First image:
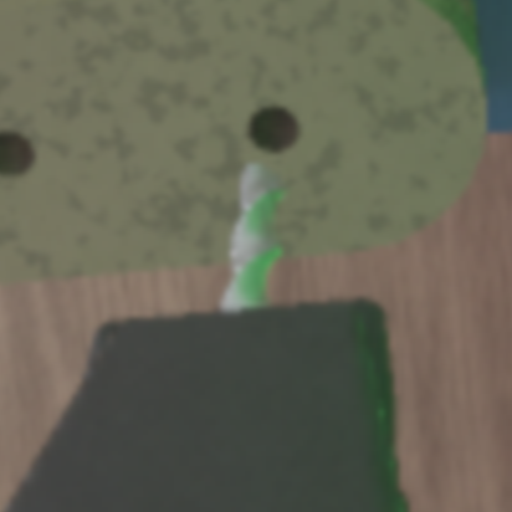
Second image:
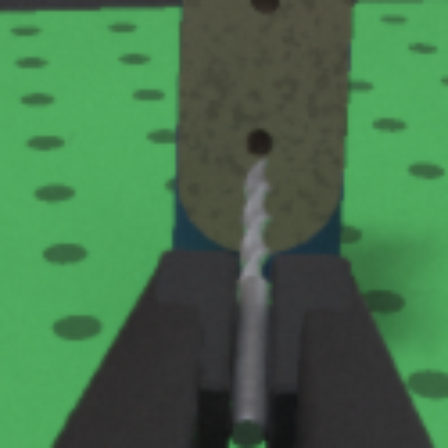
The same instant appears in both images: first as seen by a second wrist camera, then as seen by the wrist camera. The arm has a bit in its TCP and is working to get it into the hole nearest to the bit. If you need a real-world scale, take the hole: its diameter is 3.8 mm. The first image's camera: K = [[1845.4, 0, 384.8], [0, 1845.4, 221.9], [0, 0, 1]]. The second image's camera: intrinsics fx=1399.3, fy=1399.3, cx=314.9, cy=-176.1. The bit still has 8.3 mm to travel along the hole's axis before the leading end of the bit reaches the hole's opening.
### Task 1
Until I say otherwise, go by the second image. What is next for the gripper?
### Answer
It's lined up and straight, so guide it straight in.
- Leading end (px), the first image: [266, 178]
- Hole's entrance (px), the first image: [273, 129]
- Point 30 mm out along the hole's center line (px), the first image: [246, 346]
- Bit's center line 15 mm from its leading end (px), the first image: [252, 287]
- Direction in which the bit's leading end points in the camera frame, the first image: [0.00, -0.47, 0.88]
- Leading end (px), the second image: [259, 168]
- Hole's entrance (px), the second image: [259, 143]
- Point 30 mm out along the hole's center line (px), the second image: [254, 247]
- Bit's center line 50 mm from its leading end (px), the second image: [249, 390]
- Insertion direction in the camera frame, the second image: [-0.02, -0.16, 0.99]
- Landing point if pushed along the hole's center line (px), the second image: [260, 142]
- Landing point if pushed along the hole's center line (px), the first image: [273, 127]
